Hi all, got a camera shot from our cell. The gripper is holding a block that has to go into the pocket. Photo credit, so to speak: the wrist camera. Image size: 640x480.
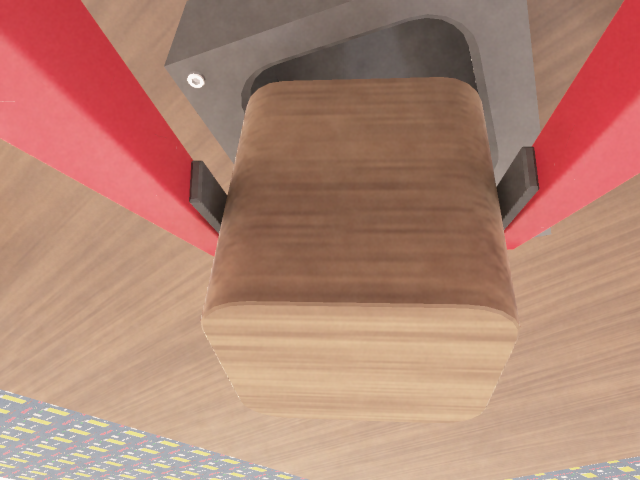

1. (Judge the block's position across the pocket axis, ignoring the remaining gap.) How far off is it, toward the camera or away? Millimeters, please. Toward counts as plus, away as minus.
+1 mm
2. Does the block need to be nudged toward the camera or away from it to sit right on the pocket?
Away from it
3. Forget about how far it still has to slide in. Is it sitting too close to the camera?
Yes
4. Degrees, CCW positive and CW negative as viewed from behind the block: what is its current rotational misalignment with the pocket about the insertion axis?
-17°
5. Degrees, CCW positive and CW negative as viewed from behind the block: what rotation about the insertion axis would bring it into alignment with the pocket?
17°
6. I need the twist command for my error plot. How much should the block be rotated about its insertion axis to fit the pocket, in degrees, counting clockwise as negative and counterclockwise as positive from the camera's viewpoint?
17°
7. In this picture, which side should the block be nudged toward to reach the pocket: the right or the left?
It should be nudged toward the right.
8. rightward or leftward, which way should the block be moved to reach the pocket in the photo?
rightward
